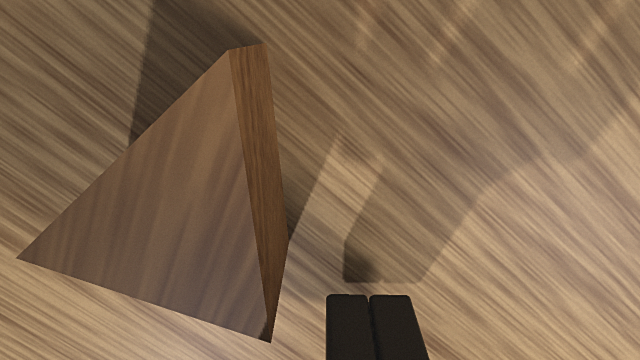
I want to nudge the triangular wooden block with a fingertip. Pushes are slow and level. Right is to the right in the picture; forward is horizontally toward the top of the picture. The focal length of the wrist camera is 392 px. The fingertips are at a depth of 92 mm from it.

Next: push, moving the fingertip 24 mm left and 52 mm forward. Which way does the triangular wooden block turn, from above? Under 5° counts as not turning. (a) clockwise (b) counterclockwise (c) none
b

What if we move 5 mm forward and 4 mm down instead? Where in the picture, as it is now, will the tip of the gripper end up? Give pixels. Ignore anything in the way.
(366, 284)
